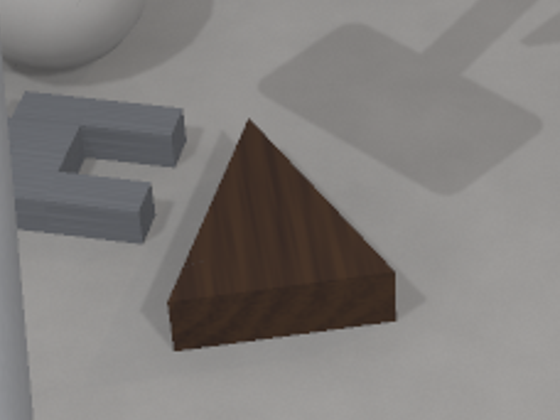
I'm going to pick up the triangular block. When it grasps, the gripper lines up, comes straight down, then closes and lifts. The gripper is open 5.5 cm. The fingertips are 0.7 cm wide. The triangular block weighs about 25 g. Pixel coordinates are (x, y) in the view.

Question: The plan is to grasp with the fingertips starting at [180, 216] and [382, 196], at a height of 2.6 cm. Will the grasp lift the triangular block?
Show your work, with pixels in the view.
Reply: Way in: clear.
Between the pads: nothing. They close 0.7 cm short of it.
Answer: No
